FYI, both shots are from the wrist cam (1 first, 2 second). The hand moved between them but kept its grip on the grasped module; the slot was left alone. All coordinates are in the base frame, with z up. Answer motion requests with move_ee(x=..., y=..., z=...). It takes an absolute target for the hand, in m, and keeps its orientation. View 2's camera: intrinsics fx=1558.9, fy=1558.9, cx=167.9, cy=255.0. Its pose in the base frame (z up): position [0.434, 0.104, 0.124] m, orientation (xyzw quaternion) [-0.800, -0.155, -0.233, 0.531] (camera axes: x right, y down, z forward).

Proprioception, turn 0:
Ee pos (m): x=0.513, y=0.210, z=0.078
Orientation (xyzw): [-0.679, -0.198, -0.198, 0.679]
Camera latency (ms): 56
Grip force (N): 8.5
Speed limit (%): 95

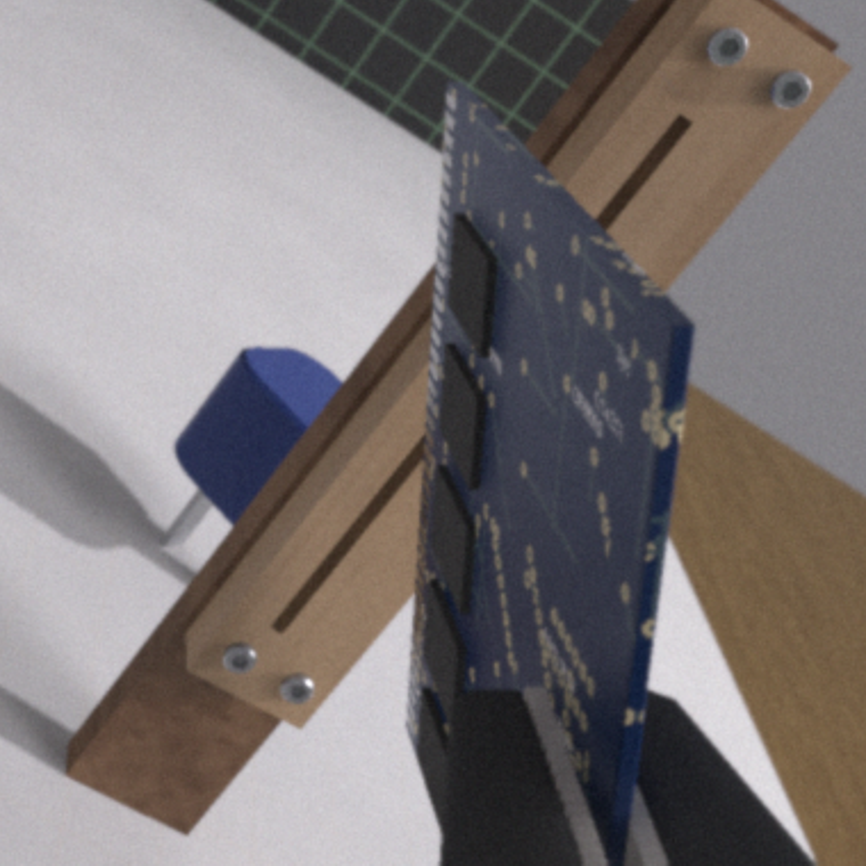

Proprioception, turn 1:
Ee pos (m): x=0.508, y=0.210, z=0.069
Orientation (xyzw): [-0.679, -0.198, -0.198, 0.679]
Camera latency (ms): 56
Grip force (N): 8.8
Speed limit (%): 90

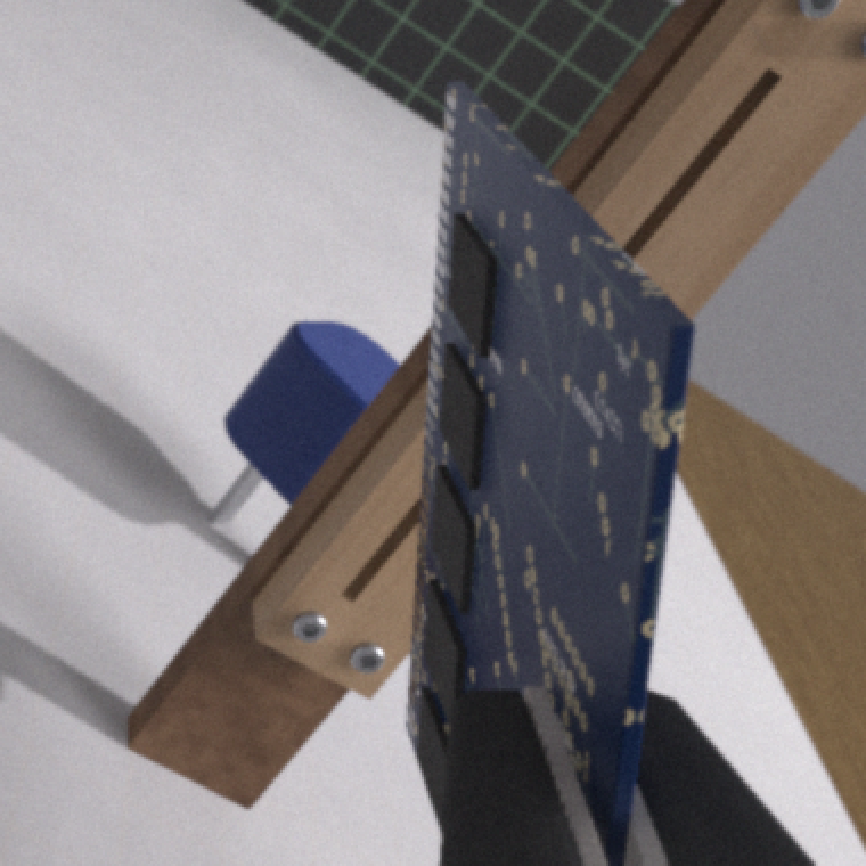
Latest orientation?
[-0.679, -0.198, -0.198, 0.679]
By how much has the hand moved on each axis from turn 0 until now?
x=-0.005, y=0.000, z=-0.009
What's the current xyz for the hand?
x=0.508, y=0.210, z=0.069
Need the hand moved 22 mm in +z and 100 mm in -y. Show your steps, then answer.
Now at x=0.508, y=0.210, z=0.069
Move by x=0.000, y=-0.100, z=0.022
x: 0.508 + 0.000 = 0.508
y: 0.210 - 0.100 = 0.110
z: 0.069 + 0.022 = 0.091
Answer: move_ee(x=0.508, y=0.110, z=0.091)
